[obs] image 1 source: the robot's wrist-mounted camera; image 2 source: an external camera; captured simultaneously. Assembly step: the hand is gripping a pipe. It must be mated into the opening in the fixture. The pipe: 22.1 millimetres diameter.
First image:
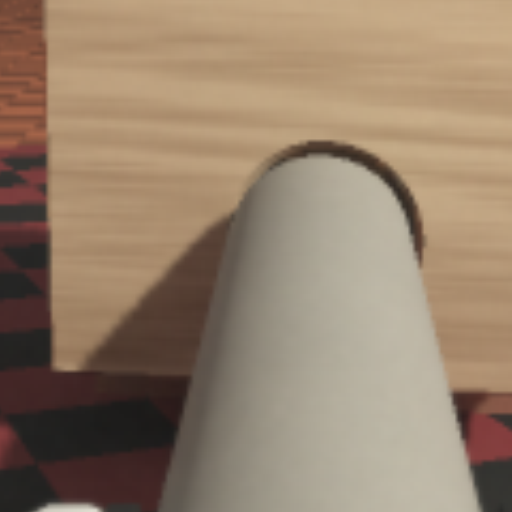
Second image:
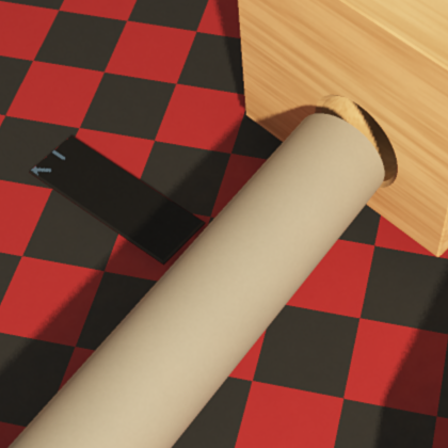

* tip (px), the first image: [319, 245]
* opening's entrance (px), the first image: [325, 238]
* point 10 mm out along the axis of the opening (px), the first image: [311, 257]
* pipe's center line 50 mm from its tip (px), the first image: [319, 367]
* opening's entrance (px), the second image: [355, 142]
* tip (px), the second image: [341, 153]
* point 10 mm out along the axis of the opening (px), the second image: [324, 168]
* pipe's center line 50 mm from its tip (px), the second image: [200, 319]
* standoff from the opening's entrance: 5 mm
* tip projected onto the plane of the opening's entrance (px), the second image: [355, 142]
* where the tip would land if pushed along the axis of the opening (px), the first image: [325, 237]
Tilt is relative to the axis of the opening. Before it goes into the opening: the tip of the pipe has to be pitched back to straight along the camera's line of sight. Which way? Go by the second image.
Toward the lens
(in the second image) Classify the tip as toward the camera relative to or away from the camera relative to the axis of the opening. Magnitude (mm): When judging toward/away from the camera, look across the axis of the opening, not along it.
0 mm
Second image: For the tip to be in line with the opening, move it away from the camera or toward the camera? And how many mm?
0 mm
